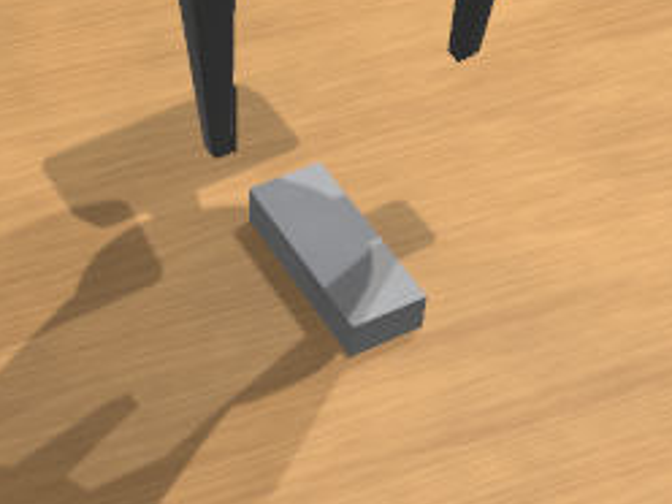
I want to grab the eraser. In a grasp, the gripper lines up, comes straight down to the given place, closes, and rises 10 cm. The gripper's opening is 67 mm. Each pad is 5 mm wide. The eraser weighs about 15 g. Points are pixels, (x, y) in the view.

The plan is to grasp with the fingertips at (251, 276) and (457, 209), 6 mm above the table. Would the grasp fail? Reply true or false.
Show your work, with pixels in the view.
Way in: clear.
The fingers overlap it by 7 mm from their tips.
Width at the pads: 23 mm
Once gripped, the pads press on it head-on.
Weight: about 15 g
Center of mass: (334, 256), 3 mm horizontally from the middle of where it's gripped
The pads can hold that.
Answer: false
